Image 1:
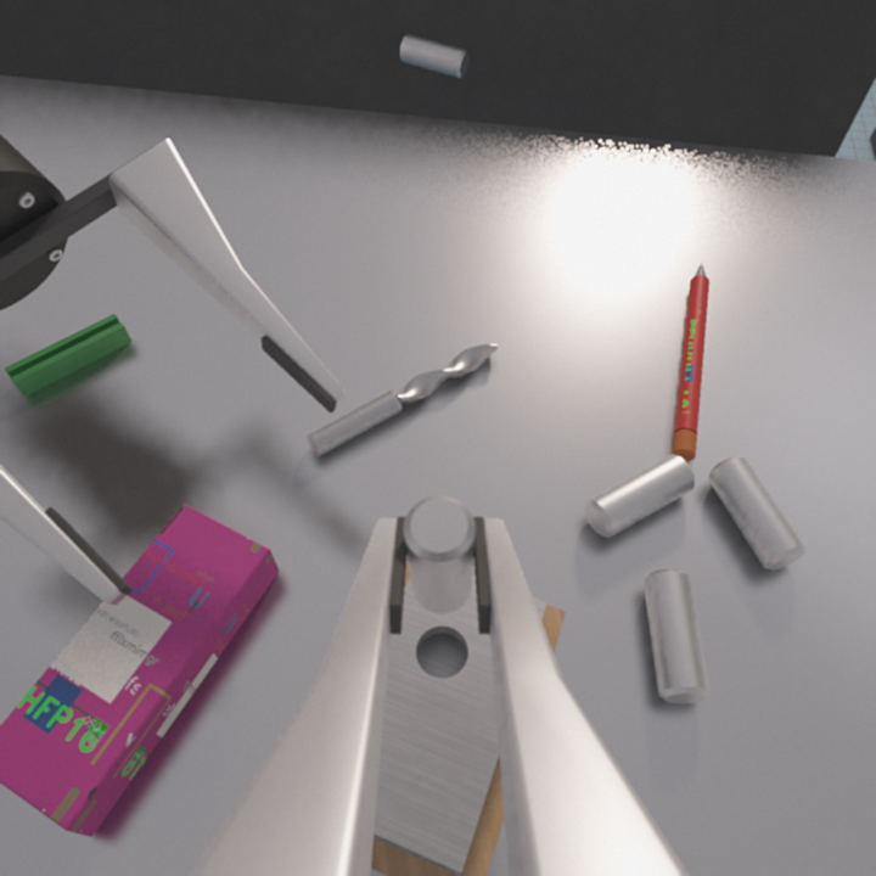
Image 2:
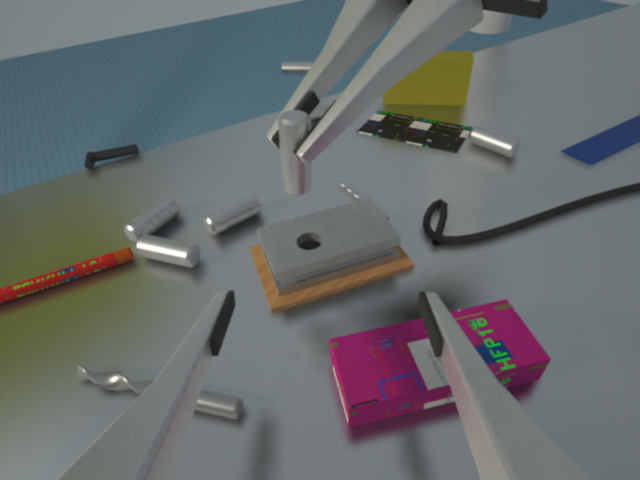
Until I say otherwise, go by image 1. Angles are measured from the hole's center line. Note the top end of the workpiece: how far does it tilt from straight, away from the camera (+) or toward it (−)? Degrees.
-4°

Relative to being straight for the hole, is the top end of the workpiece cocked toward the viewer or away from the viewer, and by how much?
Toward the viewer, 4°

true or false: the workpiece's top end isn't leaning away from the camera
true

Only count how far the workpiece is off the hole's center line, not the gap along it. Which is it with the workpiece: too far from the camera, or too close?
Too far from the camera, 4.8 mm.
